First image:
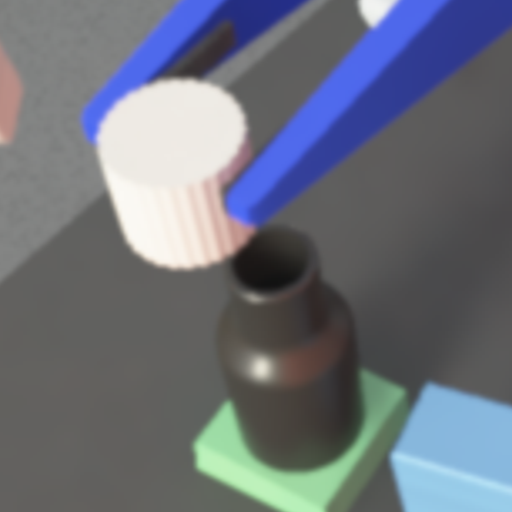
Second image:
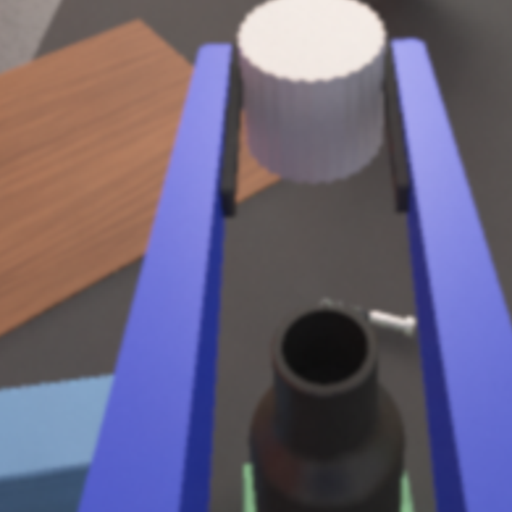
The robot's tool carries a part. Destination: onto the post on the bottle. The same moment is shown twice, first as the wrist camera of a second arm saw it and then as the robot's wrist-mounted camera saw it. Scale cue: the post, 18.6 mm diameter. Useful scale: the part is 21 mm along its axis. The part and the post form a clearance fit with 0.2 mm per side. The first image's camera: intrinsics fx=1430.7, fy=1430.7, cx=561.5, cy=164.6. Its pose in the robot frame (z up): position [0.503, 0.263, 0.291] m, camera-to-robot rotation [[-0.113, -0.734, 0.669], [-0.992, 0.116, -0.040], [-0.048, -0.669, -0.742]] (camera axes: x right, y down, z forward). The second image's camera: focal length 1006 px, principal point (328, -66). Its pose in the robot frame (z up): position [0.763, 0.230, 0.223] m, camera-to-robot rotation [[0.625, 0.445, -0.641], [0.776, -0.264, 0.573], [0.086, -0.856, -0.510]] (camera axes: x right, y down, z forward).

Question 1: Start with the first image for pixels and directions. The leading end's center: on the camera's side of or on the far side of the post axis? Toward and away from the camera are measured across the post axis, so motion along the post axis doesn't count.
camera's side
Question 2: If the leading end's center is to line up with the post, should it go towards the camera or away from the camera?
away
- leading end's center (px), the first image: (192, 212)
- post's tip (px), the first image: (270, 260)
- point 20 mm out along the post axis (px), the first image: (257, 197)
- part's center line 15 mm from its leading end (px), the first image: (178, 156)
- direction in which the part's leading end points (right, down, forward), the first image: [-0.04, 0.63, 0.77]
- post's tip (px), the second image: (325, 345)
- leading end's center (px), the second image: (313, 133)
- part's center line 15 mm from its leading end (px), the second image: (312, 63)
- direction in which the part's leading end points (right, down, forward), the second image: [0.01, 0.86, 0.52]
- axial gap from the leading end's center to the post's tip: 34 mm
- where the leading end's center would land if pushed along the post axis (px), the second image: (317, 270)
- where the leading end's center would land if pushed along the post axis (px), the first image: (221, 321)
